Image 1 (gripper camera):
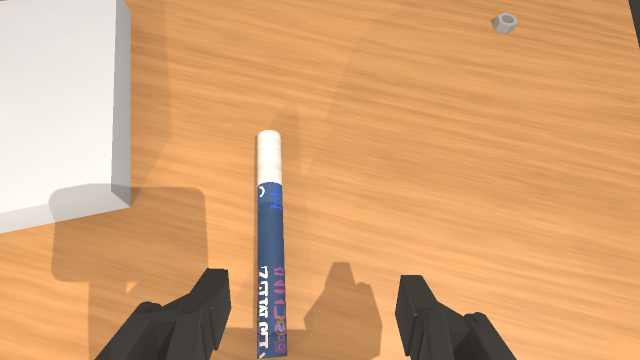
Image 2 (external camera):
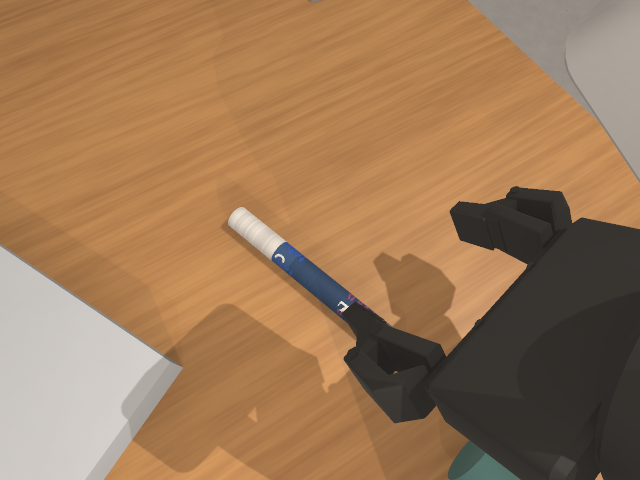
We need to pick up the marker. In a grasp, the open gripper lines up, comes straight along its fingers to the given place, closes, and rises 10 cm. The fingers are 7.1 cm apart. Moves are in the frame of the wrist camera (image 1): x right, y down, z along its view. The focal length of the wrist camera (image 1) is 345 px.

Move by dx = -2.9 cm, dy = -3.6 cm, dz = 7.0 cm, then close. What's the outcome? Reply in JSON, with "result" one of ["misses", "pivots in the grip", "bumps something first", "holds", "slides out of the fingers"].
{"result": "holds"}
